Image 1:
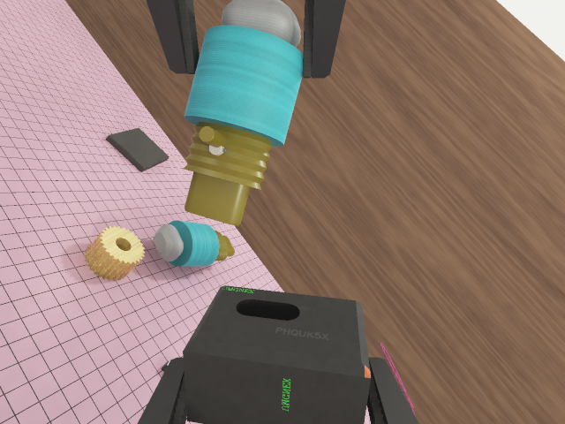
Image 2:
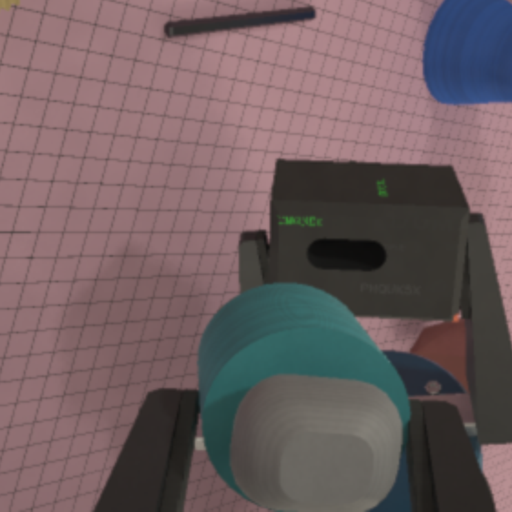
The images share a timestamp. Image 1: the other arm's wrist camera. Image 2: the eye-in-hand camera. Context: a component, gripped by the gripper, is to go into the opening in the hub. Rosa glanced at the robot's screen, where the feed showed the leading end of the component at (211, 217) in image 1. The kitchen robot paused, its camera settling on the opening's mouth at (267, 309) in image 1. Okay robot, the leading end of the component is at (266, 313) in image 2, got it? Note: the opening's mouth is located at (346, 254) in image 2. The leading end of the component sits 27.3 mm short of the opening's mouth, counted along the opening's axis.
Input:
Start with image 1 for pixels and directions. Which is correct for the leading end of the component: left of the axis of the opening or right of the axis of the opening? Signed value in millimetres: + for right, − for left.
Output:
-16.6

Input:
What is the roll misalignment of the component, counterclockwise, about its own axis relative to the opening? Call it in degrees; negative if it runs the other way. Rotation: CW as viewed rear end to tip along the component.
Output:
-8

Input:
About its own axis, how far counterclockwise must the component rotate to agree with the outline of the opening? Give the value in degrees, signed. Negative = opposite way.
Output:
8

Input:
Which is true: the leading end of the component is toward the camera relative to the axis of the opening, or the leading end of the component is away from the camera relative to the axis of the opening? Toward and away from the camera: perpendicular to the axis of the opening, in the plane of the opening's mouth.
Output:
away

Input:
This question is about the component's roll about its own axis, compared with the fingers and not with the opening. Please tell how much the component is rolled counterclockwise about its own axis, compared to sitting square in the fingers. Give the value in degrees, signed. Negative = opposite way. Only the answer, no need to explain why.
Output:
-6

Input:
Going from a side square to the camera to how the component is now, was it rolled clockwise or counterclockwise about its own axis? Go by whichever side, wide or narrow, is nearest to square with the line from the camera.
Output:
clockwise

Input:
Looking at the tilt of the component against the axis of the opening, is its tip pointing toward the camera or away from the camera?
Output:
toward

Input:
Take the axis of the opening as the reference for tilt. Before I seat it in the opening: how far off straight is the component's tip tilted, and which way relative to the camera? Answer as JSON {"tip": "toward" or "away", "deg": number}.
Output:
{"tip": "toward", "deg": 16}

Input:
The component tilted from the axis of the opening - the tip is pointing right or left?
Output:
left

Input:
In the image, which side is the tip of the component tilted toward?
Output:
Left
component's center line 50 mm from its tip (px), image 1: (256, 48)
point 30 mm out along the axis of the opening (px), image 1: (270, 216)
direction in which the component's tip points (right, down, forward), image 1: [-0.26, 0.97, 0.03]
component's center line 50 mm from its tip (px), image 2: (308, 421)
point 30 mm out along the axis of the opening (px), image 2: (351, 333)
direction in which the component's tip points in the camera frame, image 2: [-0.16, 0.03, 0.99]
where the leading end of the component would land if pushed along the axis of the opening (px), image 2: (274, 244)
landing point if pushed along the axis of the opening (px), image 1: (213, 299)
